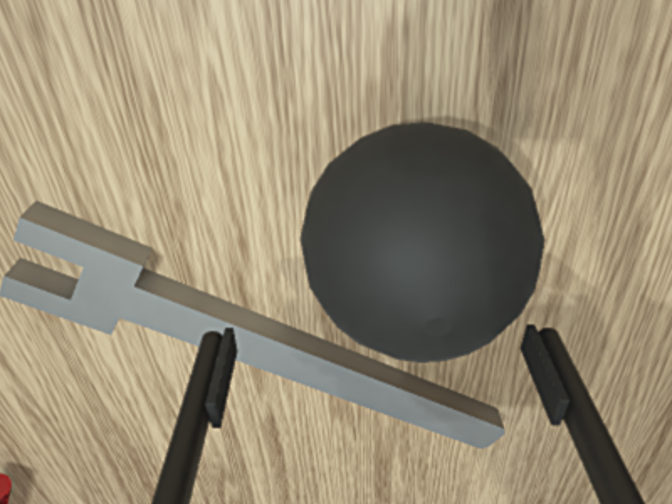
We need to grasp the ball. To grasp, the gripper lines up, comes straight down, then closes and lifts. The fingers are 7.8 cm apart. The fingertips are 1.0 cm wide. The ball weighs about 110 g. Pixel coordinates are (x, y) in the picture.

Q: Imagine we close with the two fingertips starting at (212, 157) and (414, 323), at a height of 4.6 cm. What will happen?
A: A finger hits the ball on the way in.
